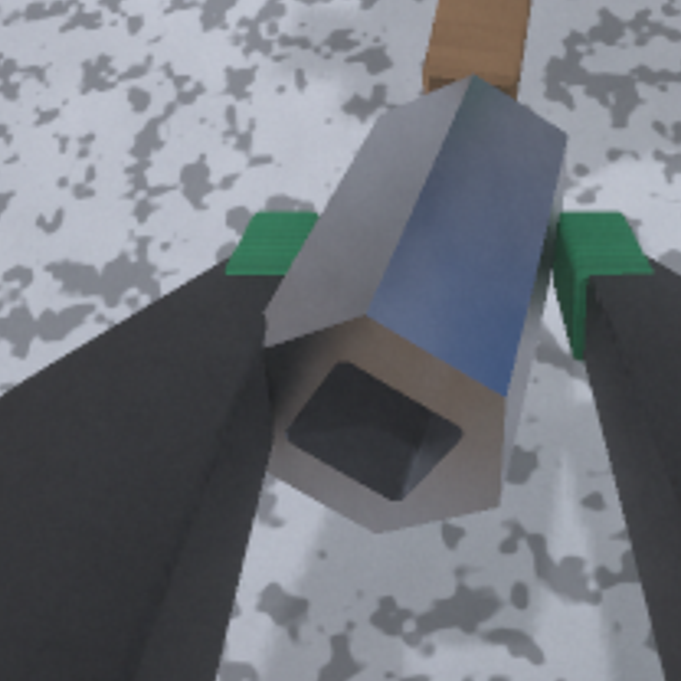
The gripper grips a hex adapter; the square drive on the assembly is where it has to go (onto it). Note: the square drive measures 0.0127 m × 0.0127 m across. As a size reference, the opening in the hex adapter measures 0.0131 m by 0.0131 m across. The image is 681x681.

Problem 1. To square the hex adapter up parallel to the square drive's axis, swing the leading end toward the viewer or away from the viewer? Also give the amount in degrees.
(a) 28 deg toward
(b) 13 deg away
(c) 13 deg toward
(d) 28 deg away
a

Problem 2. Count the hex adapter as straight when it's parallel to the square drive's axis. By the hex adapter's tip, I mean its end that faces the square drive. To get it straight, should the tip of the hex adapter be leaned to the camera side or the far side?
Lean it 28° to the camera side.

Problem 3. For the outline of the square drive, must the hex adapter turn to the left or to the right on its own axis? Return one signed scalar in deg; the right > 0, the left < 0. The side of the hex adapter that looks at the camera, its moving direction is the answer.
-24

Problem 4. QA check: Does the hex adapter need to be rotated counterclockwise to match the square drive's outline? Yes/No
Yes

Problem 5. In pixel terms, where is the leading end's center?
(471, 171)

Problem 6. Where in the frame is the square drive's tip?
(468, 104)

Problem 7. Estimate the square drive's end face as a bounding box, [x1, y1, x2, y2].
[428, 75, 509, 131]

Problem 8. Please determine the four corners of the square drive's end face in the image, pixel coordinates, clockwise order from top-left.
(428, 75), (509, 87), (504, 131), (429, 121)

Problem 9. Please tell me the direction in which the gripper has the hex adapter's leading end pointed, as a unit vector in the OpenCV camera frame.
[0.20, -0.46, 0.86]

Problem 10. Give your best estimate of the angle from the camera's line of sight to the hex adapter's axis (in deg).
31

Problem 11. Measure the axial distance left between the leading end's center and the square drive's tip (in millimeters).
11.0

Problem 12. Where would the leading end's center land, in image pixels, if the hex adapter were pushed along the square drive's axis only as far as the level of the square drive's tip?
(484, 102)
